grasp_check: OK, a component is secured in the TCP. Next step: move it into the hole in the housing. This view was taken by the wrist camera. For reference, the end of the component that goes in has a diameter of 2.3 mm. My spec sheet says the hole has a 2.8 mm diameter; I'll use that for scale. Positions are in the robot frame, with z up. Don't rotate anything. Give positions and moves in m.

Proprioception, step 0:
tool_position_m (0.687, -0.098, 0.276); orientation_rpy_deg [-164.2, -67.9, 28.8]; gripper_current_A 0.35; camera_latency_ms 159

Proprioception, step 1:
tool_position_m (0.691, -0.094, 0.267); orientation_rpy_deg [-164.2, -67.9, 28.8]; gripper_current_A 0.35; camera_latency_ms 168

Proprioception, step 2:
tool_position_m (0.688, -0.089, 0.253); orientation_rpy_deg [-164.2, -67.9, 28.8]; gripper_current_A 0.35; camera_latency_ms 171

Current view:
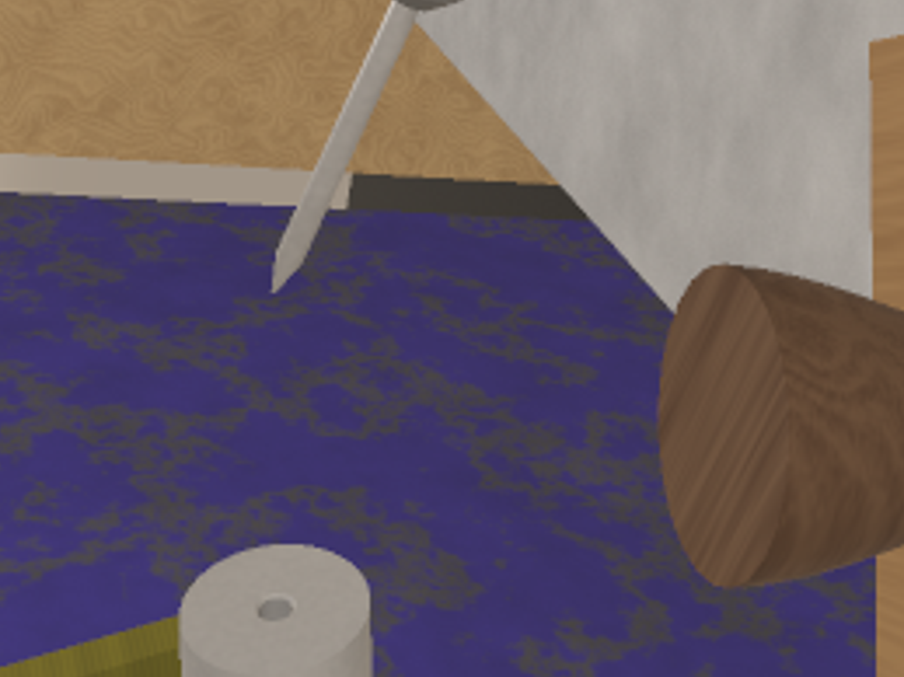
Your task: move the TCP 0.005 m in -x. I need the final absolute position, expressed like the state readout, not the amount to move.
(0.683, -0.089, 0.253)
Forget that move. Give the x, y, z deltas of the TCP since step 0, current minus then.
(0.001, 0.009, -0.023)
